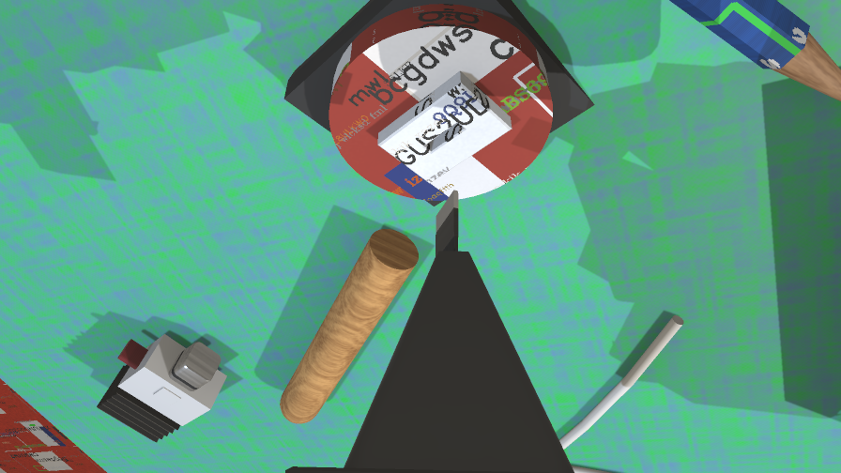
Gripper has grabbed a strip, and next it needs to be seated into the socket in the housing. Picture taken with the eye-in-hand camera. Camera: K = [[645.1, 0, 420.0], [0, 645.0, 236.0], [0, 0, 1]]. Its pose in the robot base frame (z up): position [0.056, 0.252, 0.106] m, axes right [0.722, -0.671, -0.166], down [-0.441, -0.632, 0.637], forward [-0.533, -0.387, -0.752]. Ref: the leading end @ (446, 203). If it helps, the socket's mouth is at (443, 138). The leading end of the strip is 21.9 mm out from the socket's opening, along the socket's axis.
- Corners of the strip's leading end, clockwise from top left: (453, 189), (458, 191), (440, 217), (436, 215)
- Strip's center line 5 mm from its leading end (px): (446, 225)
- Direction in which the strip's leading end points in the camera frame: [0.03, -0.80, 0.60]
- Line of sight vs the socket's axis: 41.6 degrees
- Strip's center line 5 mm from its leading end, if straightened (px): (447, 224)
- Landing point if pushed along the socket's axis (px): (444, 123)

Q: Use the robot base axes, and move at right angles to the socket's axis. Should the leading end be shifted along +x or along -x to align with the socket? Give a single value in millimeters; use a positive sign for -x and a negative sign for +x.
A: 2.7

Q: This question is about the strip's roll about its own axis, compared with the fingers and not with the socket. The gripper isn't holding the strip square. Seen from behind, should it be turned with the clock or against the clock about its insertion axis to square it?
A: It should be turned against the clock.

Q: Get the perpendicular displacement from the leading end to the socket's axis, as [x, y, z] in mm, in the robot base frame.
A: [-2.7, -2.8, -0.7]

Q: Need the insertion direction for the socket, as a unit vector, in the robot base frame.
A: [0.00, 0.24, -0.97]

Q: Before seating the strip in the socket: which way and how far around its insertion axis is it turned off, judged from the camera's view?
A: counterclockwise 24.3°

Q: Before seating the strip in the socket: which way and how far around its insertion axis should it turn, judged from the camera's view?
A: clockwise 24.3°

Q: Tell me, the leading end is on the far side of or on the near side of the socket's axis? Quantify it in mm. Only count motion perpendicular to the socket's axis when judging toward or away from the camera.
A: Near side, 3.9 mm

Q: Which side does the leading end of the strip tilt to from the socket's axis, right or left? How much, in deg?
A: Right, 1.6 degrees

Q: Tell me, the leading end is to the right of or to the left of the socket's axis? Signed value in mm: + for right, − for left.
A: 0.2
